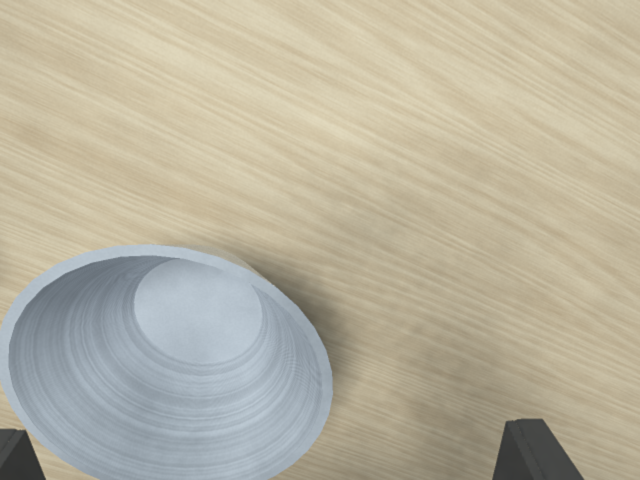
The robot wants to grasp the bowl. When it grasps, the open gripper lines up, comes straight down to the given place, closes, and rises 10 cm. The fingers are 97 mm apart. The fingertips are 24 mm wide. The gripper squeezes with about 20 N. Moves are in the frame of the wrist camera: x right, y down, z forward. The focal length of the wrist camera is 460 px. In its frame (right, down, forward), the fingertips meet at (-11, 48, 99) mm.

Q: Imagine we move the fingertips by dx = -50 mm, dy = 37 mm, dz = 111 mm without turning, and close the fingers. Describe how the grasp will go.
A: It slips out as the fingers close.

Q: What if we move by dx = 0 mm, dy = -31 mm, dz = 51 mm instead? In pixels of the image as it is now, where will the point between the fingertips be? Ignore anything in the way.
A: (287, 290)

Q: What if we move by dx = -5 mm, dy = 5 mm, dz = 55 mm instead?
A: (272, 399)
